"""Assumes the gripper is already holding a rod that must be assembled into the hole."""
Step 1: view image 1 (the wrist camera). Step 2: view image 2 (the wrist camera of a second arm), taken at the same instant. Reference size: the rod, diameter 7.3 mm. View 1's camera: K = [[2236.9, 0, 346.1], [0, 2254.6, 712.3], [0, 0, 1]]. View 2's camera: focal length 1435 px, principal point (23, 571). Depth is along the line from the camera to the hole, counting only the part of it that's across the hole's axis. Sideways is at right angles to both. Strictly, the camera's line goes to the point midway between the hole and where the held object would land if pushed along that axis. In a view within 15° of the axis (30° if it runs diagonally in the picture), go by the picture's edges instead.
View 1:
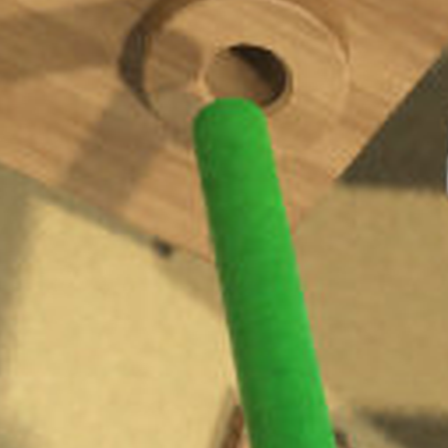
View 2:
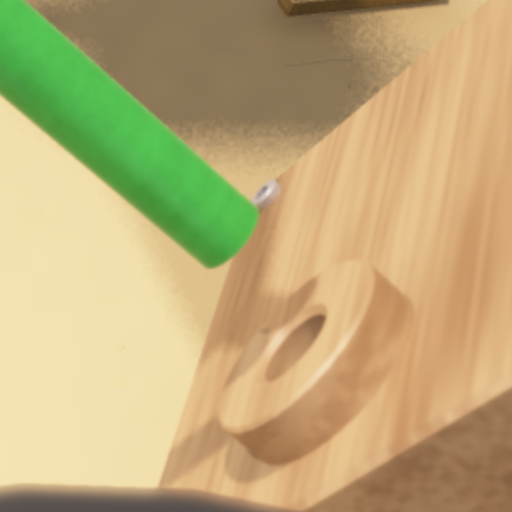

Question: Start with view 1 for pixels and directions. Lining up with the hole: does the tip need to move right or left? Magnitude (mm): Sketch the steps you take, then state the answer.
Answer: Tip at (228, 128), hole at (245, 83)
Gap along the axis ≈ 11.3 mm
Pushed straight in, it lands at (232, 51)
Its miss has a component of 14.3 px left
Scale that way ≈ 10.1 px/mm
Offset = 14.3 / 10.1 = 1.4 mm
So: right, 1.4 mm

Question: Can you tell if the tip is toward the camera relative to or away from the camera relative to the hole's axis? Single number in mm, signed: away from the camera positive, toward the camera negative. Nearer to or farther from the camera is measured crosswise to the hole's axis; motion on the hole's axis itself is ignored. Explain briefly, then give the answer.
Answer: View 1: tip at (228, 128), hole at (245, 83)
View 2: tip at (229, 236), hole at (290, 343)
Let g be the gap along the axis, d the offset away from view 1's camera, and s the offset to the right in view 1
s ≈ -1.4 mm
In view 1 it looks 4.2 mm out along the axis: 0.63 g + 0.78 d = 4.2
In view 2 it looks 11.0 mm out along the axis: 0.94 g + 0.04 d - 0.35 s = 11.0
Solving: g = 11.3 mm, d = -3.8 mm
So: -3.8

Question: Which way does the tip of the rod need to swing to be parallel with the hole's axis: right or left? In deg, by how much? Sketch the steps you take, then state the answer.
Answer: Tip at (228, 128)
30 mm back along its center line: (274, 354)
If it were straight, that would be at (217, 356)
The difference has a component of 56.1 px right
At about 11.4 px/mm, that's 56.1 / 11.4 = 4.9 mm
Its rear end leans asin(4.9 / 30) = 9° that way, so its tip points left
So: right, 9 degrees
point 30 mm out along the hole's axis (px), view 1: (236, 296)
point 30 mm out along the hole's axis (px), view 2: (53, 140)
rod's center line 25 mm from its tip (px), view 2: (30, 65)
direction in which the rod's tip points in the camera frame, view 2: [0.75, 0.49, 0.45]
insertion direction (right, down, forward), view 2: [0.77, 0.56, 0.30]
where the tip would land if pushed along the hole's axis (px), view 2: (314, 310)
